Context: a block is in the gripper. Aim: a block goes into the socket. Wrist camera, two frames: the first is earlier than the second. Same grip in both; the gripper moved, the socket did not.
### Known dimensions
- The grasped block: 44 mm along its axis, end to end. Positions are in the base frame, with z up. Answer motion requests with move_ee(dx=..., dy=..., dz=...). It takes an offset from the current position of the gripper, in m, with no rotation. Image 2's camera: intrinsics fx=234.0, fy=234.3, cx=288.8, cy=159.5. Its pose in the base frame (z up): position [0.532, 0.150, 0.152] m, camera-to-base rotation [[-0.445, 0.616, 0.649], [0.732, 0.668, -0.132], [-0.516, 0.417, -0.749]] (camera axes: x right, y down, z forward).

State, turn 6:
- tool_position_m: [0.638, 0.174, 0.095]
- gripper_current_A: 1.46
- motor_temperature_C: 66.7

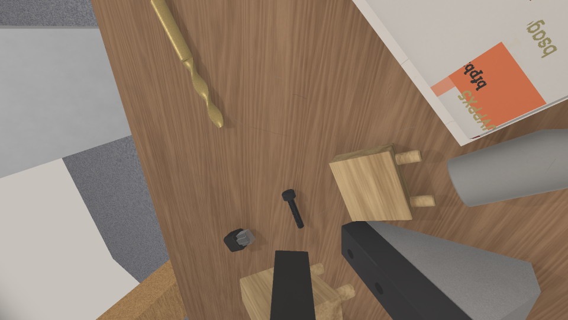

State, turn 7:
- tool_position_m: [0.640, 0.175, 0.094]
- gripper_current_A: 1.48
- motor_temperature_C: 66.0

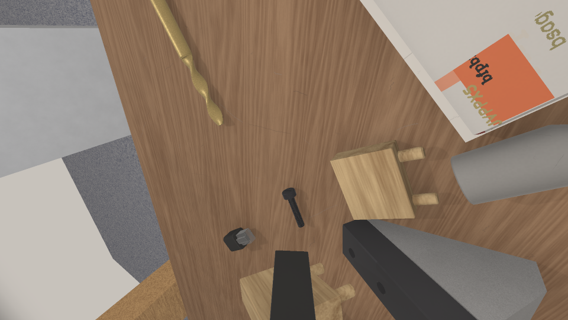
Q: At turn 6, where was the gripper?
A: [0.638, 0.174, 0.095]

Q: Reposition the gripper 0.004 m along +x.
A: move_ee(dx=0.004, dy=0.000, dz=0.000)
